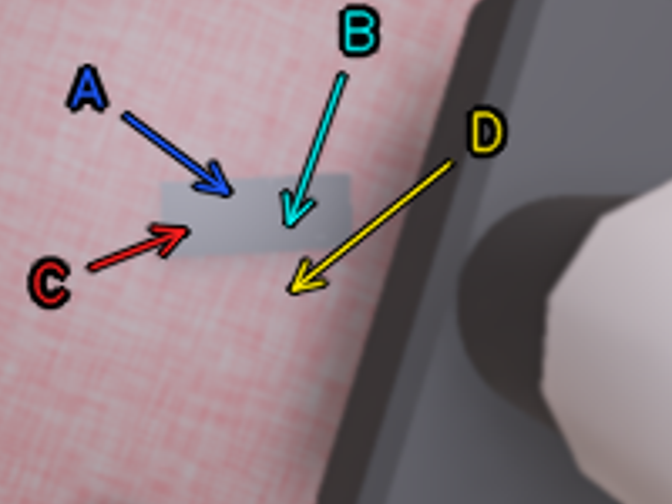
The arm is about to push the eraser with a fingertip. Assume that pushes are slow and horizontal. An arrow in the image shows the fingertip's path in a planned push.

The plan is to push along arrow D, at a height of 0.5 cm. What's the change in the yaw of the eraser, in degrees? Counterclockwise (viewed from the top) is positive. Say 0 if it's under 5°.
-39
